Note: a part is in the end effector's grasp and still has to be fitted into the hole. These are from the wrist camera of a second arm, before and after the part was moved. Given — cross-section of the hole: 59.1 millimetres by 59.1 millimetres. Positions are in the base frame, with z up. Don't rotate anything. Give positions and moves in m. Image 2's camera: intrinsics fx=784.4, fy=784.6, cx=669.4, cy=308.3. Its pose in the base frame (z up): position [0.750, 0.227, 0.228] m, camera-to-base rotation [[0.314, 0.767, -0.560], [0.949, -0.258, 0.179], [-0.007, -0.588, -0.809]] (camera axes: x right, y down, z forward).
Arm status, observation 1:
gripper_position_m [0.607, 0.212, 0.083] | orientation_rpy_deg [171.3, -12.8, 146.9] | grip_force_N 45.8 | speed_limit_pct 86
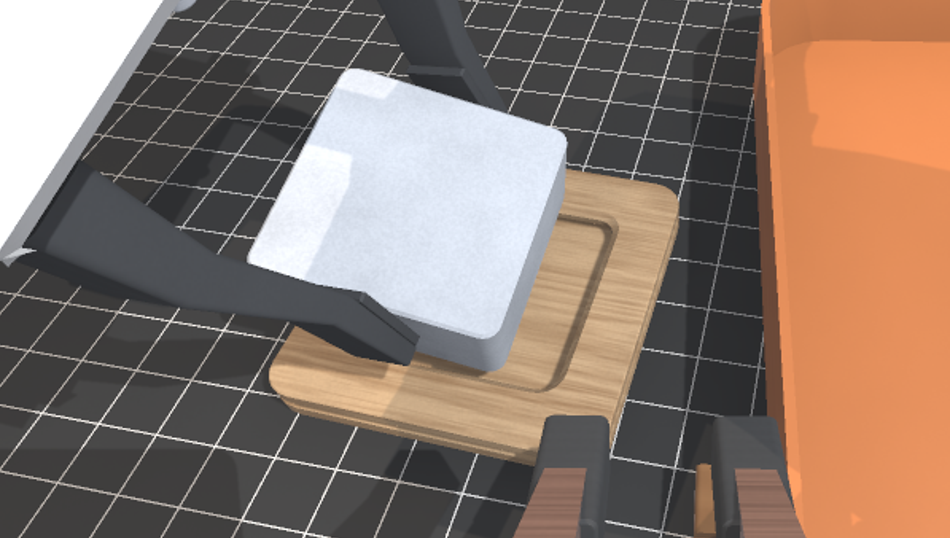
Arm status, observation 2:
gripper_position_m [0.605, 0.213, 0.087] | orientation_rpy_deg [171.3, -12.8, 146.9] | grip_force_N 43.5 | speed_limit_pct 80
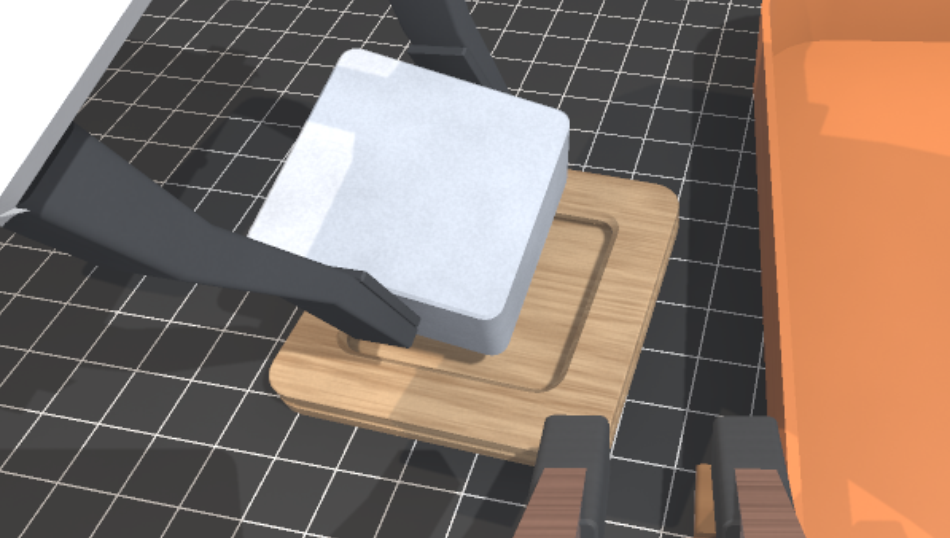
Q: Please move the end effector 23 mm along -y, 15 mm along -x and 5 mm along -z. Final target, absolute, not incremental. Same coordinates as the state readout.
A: [0.590, 0.190, 0.082]
